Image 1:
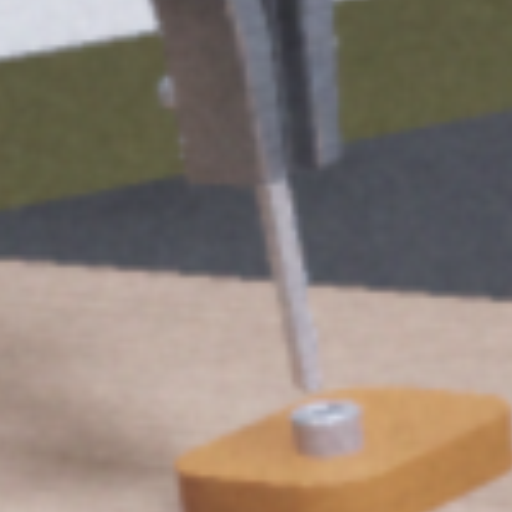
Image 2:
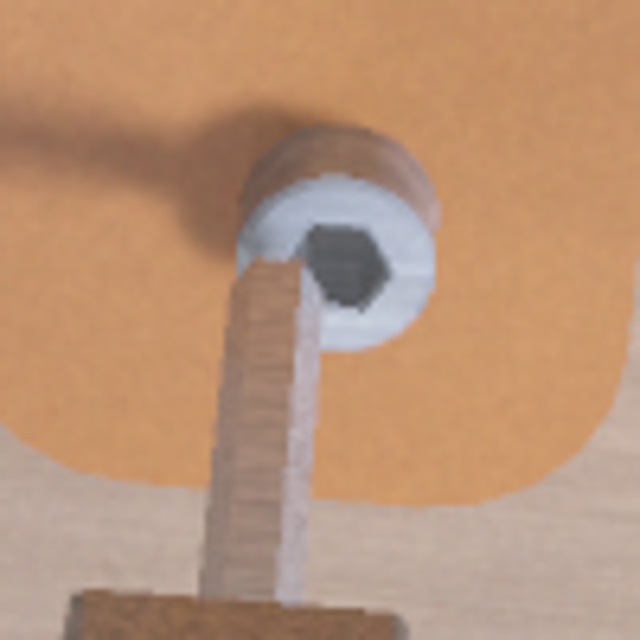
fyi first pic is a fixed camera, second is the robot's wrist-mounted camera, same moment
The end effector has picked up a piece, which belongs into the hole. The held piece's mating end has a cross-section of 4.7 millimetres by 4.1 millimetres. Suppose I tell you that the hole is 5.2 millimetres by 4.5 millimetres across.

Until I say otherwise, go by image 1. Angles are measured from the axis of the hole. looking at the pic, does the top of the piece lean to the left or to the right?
left
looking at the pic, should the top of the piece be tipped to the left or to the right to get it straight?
right
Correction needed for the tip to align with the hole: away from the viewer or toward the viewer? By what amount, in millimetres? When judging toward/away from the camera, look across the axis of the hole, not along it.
Toward, 2.2 mm
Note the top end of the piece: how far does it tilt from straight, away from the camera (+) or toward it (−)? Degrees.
-5°
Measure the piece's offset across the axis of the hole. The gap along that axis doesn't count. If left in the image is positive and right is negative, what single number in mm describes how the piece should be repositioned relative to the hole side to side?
-1.9 mm
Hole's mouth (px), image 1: [324, 410]
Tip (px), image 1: [308, 385]
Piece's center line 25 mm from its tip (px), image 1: [278, 222]
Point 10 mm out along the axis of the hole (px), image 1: [317, 343]
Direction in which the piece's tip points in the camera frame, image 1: [0.13, 0.91, 0.38]
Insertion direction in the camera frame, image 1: [0.08, 0.95, 0.30]
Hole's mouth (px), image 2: [335, 269]
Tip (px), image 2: [277, 288]
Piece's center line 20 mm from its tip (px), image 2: [252, 564]
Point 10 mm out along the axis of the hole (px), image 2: [329, 379]
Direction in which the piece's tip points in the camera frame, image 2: [0.05, -0.41, 0.91]
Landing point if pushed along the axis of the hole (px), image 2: [280, 254]
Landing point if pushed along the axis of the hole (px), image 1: [311, 407]
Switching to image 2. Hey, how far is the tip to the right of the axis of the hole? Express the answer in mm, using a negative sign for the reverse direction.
-2.8
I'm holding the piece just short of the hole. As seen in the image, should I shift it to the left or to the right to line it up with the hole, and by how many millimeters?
To the right, 2.8 mm
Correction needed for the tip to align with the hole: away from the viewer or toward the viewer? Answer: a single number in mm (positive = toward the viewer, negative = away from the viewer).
-0.6
